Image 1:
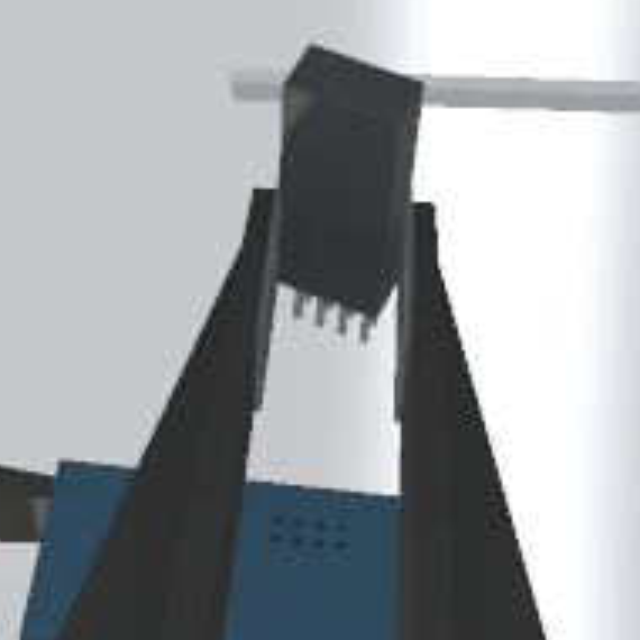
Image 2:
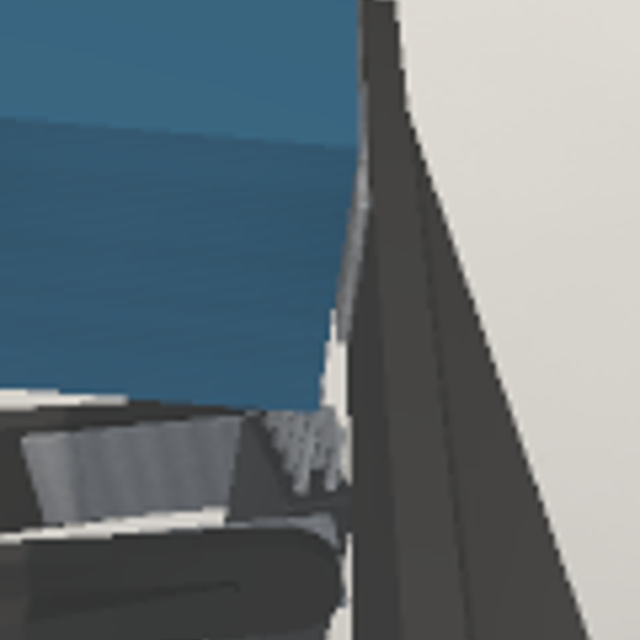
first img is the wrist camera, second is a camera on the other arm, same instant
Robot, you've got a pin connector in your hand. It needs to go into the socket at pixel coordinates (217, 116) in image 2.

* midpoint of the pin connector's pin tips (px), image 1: (335, 319)
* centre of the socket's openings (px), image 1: (309, 532)
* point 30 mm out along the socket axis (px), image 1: (331, 372)
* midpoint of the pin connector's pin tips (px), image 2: (310, 399)
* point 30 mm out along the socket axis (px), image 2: (185, 416)
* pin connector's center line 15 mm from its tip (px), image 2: (284, 533)
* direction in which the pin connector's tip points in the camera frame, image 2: [0.13, -0.76, -0.64]
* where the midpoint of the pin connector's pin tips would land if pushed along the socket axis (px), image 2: (352, 128)
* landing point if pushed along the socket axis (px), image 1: (315, 465)
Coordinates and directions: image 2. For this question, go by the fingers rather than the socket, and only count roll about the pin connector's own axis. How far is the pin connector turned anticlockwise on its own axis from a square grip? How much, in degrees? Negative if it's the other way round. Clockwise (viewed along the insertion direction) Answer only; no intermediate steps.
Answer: -20
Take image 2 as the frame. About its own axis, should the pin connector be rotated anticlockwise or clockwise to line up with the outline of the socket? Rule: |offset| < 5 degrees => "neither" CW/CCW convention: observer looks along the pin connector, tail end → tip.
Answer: anticlockwise
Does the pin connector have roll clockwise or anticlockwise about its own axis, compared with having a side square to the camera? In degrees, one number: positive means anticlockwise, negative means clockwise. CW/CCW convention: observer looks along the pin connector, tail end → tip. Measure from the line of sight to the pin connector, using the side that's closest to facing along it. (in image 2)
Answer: -26
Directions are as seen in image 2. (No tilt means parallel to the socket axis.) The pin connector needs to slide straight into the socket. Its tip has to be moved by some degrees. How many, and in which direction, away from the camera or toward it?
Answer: 2 degrees, toward the camera.
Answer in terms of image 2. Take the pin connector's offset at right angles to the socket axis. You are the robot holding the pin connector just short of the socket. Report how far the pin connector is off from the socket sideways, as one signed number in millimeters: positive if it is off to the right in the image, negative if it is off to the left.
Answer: +9.7 mm
